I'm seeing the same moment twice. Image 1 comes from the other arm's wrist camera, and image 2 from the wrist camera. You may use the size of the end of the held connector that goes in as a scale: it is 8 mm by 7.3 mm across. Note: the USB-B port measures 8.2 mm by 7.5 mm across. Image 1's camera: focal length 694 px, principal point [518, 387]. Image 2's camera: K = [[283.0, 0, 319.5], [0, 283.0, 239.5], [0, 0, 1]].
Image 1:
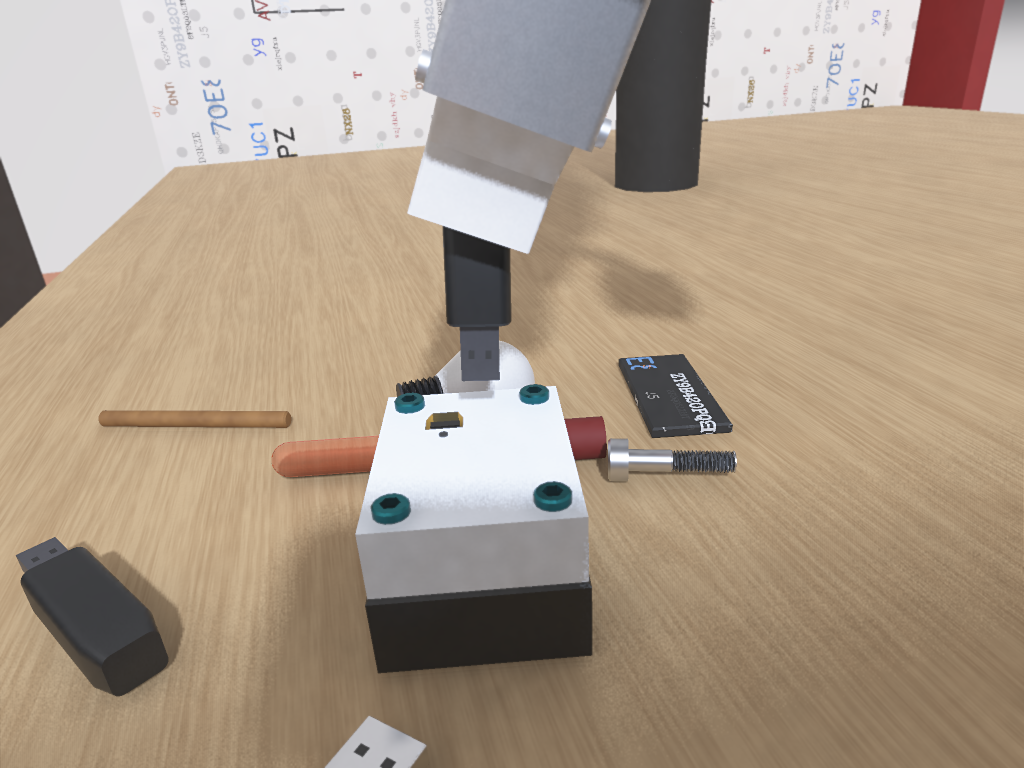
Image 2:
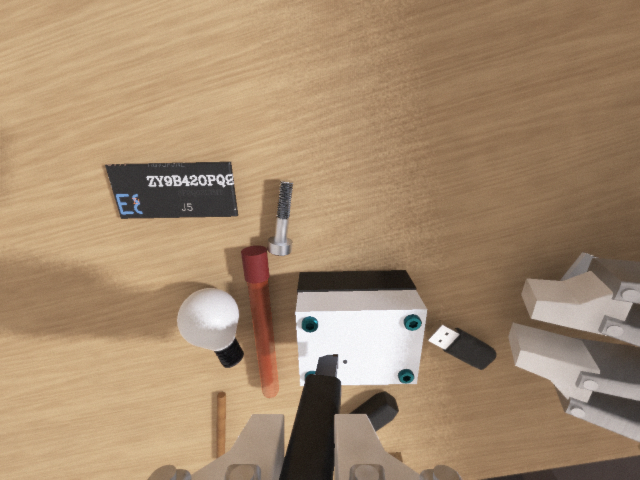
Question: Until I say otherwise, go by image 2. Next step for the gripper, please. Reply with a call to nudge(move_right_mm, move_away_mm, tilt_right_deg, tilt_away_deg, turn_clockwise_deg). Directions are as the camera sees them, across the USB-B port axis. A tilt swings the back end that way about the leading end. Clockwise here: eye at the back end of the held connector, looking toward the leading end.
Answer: nudge(0.7, 8.7, 9, 3, -1)
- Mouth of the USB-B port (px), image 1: [444, 420]
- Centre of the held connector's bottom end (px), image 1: [481, 376]
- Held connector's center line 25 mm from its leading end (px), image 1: [477, 258]
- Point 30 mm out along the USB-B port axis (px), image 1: [430, 288]
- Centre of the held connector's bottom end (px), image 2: [328, 363]
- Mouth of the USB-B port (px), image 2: [329, 361]
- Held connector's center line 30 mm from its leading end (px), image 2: [314, 440]
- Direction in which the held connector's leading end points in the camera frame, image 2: [0.16, -0.33, 0.93]
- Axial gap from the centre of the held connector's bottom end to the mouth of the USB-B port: 9.5 mm
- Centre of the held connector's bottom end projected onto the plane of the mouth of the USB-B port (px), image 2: [327, 345]
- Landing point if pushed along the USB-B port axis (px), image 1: [484, 415]

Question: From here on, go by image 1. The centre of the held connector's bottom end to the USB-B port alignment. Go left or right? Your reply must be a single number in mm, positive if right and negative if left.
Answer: -8.7

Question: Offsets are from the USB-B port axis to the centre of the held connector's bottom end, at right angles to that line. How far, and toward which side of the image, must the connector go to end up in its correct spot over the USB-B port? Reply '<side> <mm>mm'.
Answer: left 8.7mm
